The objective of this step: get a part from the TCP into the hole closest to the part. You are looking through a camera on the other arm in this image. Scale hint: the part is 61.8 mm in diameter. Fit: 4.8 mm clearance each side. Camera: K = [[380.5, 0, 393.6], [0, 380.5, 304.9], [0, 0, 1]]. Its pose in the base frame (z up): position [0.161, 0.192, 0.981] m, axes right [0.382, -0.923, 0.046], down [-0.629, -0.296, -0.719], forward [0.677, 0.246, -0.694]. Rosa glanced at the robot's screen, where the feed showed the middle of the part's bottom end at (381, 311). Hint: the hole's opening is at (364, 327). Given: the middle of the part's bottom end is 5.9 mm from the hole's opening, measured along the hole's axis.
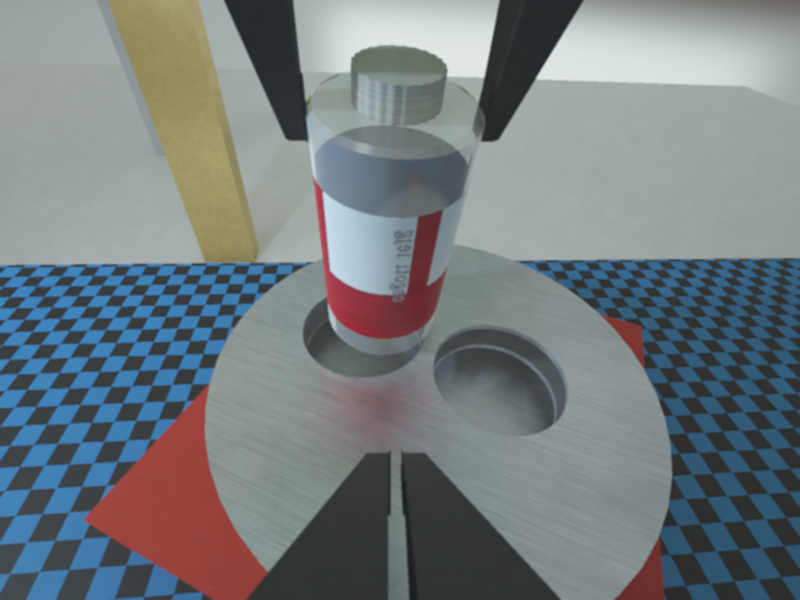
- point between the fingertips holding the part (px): (394, 135)
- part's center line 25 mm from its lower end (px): (383, 283)
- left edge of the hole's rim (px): (303, 326)
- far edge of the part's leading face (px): (381, 274)
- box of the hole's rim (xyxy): [302, 287, 424, 377]
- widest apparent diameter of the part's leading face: 97 px
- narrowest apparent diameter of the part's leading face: 78 px
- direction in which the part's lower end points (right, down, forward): [-0.07, 0.60, 0.80]
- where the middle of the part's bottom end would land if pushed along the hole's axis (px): (381, 317)
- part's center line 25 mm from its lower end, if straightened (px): (382, 278)
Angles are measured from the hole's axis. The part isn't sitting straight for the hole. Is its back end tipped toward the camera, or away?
Toward
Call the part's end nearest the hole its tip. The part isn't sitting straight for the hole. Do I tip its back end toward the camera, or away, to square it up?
Away
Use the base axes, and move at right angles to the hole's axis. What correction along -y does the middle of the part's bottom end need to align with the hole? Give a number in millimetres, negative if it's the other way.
-6.0
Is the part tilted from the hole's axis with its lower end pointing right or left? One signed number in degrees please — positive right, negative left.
-1.1
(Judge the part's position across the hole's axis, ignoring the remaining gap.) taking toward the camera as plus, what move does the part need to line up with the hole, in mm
+7.9 mm
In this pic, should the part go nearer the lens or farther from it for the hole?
Nearer
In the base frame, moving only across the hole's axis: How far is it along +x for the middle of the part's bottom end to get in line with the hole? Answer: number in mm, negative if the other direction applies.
-11.4
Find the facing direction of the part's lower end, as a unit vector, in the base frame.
[0.13, 0.08, -0.99]
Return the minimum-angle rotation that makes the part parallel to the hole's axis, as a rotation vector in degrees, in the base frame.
[-5, 8, 0]
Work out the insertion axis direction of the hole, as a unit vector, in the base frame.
[0.00, 0.00, -1.00]
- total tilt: 9.0°
